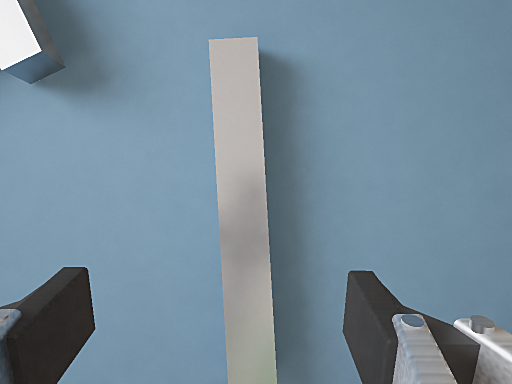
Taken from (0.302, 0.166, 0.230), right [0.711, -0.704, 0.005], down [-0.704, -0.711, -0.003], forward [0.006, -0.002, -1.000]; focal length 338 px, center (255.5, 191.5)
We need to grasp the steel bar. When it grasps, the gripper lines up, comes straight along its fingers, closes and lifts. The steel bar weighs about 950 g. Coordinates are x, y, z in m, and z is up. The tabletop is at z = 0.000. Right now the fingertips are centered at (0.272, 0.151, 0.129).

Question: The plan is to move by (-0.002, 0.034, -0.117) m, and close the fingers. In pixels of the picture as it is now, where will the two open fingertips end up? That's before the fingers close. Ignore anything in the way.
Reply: (139, 206) and (256, 207)

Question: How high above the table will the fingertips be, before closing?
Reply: 0.012 m

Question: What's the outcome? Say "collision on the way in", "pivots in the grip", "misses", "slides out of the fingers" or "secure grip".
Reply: collision on the way in

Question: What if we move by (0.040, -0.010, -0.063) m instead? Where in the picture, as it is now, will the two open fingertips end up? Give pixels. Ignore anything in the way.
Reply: (228, 215) and (383, 217)

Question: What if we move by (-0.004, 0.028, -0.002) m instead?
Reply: (20, 241) and (268, 244)

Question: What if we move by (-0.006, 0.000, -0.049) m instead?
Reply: (135, 273) and (305, 276)

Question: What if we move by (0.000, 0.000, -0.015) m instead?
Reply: (113, 285) and (333, 288)

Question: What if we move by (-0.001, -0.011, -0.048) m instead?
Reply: (161, 284) and (332, 286)

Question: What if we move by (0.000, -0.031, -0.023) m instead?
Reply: (182, 338) and (386, 341)

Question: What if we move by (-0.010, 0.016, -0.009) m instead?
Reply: (49, 275) and (280, 278)

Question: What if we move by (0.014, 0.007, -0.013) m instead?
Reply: (126, 241) and (350, 244)
